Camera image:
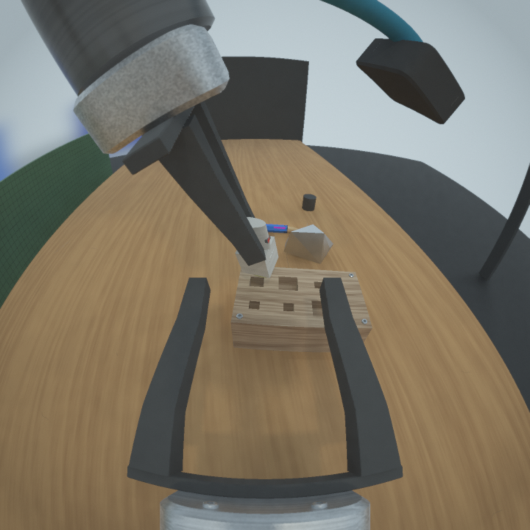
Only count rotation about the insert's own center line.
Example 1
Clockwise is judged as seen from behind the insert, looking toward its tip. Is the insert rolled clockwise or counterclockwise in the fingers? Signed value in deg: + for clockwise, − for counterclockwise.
29
